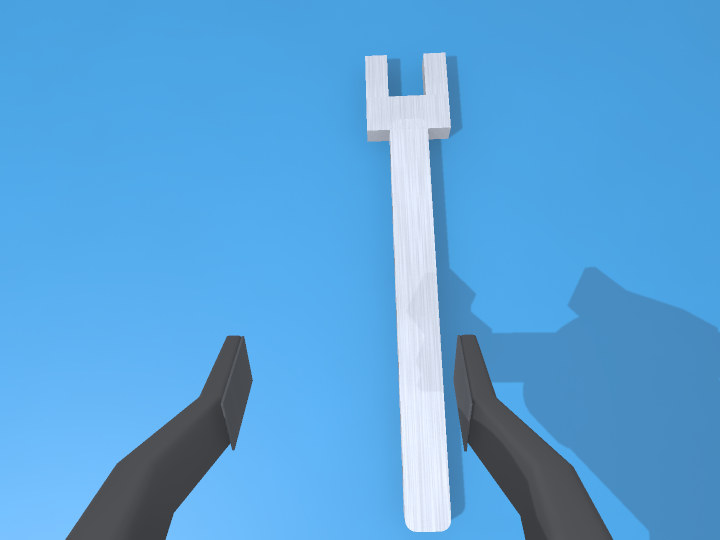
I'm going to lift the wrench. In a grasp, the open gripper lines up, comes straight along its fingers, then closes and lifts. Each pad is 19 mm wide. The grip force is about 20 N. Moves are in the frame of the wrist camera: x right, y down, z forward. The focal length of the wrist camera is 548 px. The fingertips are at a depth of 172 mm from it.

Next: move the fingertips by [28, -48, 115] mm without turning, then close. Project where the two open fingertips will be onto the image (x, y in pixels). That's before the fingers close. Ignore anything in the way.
[346, 232] and [471, 230]

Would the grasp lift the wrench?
Yes.

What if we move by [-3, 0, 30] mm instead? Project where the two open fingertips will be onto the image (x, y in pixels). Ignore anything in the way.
[256, 345] and [432, 345]

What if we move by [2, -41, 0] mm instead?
[256, 228] and [463, 226]
